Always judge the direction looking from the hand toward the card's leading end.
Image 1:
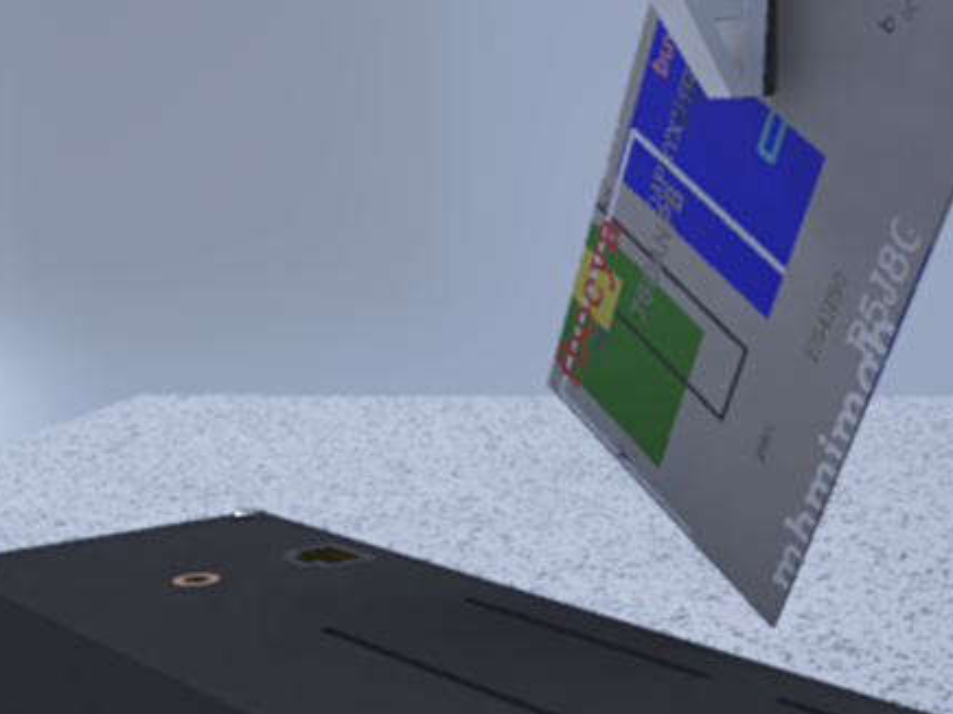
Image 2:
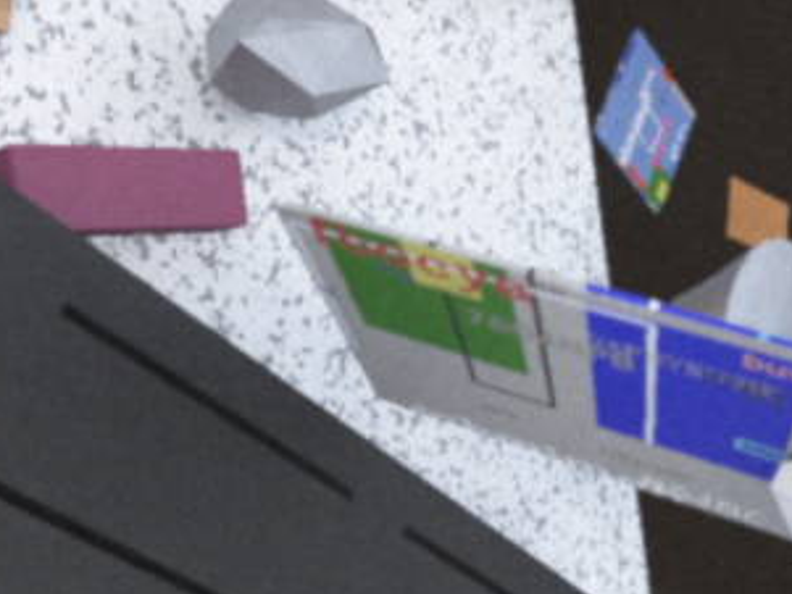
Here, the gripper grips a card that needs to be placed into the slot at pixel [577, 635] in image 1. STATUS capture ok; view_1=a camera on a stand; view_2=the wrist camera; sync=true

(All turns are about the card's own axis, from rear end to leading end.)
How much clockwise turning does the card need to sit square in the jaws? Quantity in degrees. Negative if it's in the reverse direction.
19

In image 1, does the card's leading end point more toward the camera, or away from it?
away
